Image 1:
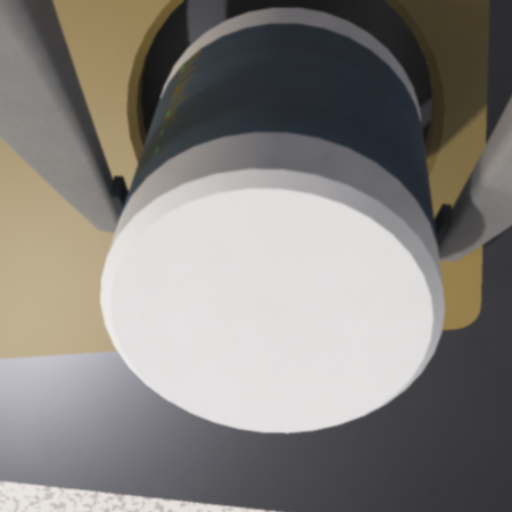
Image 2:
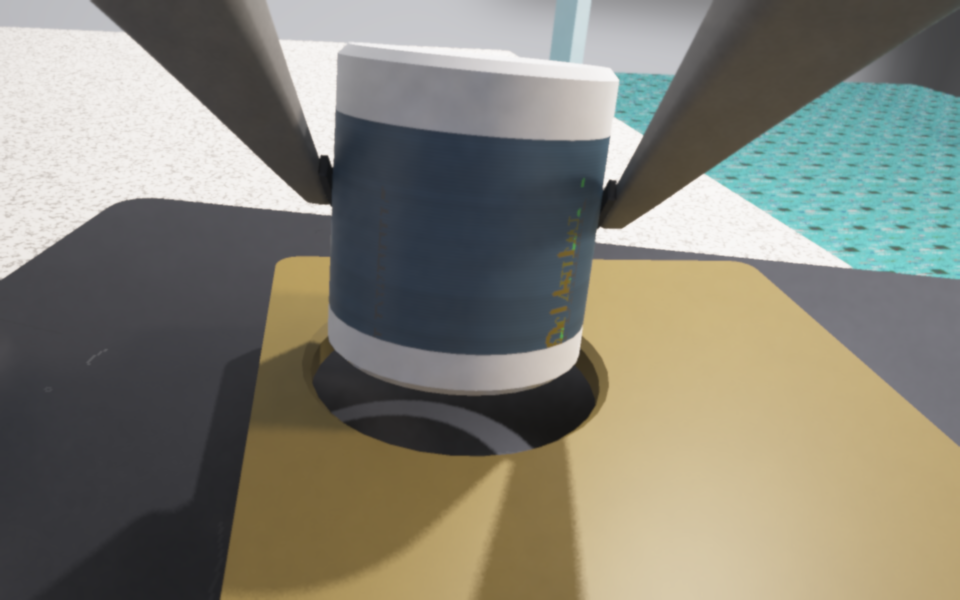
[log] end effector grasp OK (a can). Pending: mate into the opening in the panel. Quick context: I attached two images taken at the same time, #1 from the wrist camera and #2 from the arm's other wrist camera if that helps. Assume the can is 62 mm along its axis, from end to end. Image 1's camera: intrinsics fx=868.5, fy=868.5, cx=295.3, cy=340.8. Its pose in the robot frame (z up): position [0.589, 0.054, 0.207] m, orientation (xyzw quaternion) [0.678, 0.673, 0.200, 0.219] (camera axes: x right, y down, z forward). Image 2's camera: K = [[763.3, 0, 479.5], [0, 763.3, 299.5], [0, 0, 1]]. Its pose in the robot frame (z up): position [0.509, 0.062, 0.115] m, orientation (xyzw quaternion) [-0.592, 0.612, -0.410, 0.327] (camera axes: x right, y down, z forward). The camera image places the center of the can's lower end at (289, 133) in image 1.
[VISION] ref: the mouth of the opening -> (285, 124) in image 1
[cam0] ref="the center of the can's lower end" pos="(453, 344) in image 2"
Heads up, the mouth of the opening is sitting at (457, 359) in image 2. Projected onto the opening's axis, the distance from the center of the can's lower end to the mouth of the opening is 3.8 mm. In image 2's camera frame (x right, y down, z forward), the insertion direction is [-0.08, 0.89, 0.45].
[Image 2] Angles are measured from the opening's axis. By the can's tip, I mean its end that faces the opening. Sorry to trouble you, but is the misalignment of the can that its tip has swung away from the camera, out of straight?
No

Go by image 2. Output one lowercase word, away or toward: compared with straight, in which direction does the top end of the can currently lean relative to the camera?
away

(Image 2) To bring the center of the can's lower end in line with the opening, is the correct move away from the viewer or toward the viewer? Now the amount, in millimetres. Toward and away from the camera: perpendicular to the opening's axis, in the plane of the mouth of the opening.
0 mm

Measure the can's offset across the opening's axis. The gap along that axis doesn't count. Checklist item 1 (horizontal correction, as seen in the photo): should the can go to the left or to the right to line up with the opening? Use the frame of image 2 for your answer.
Right

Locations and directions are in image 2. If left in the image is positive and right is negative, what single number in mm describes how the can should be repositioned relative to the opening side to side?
-1 mm
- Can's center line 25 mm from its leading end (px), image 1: (283, 197)
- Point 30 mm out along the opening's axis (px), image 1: (279, 181)
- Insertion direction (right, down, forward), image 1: [0.02, -0.57, 0.82]
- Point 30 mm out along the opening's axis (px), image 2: (467, 238)
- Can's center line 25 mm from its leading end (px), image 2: (463, 236)
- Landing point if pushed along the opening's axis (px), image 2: (452, 358)
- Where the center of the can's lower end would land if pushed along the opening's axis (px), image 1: (290, 127)
